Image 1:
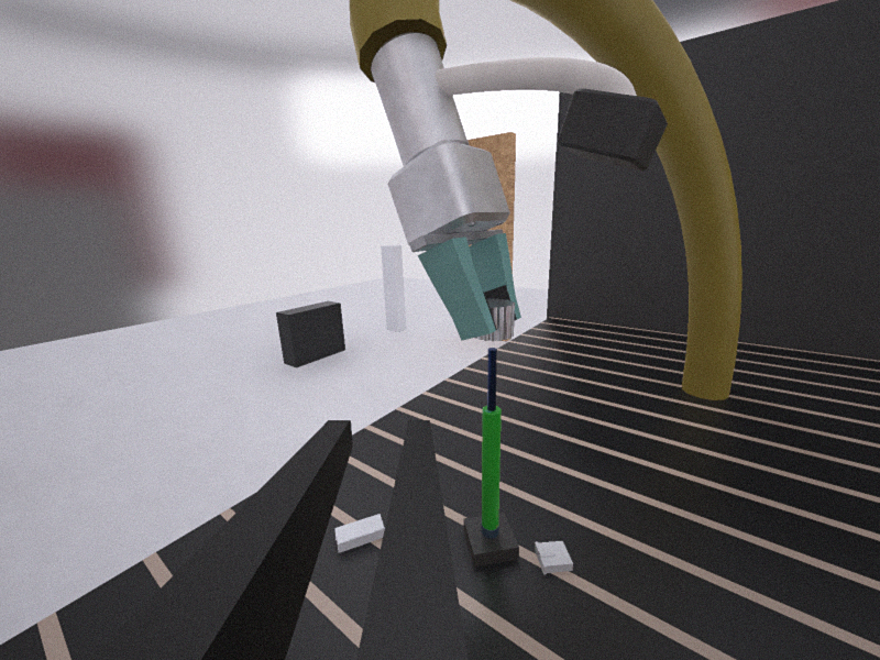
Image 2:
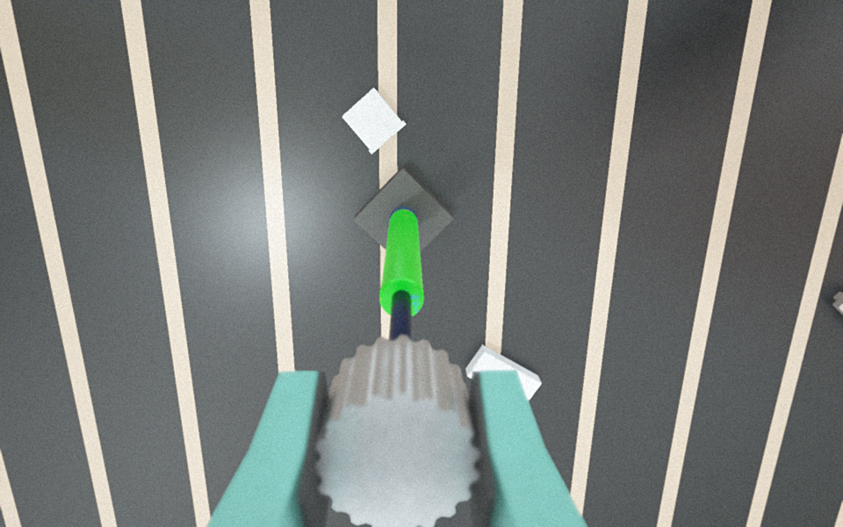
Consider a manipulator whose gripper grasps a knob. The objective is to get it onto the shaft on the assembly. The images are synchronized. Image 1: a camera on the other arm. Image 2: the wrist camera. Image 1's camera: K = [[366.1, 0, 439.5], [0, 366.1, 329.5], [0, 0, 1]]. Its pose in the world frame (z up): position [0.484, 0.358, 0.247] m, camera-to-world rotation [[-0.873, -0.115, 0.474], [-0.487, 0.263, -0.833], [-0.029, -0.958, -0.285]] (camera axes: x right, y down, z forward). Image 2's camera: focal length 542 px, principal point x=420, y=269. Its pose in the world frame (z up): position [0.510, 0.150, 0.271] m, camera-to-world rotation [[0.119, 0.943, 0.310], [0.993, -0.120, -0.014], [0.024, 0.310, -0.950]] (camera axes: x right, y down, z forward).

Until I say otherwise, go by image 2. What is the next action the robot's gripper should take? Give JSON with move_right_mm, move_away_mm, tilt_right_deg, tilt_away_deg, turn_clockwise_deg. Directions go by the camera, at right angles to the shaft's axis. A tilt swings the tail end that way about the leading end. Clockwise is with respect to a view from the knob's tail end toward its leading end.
{"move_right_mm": 0.0, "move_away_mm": -0.1, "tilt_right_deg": 0, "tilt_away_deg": 0, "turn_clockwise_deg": 0}
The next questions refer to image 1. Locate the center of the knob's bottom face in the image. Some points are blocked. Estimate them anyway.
x=492, y=334
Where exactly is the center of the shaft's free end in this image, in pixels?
x=492, y=348
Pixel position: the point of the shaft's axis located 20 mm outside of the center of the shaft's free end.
x=492, y=320
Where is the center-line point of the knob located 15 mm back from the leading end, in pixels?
x=492, y=312
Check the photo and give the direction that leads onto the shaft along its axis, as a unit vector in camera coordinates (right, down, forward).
[0.03, 0.96, 0.29]
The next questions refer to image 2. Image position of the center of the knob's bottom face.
x=399, y=397
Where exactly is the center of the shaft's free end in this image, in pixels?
x=399, y=372
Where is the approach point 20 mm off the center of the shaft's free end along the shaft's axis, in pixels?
x=398, y=425
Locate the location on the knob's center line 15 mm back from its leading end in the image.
x=397, y=442
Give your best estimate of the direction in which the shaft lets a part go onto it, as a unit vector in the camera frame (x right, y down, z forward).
[-0.02, -0.31, 0.95]
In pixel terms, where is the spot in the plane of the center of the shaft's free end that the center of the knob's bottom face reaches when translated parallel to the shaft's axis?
x=399, y=373
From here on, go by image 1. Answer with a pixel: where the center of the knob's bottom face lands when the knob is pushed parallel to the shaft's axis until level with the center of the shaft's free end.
x=492, y=348
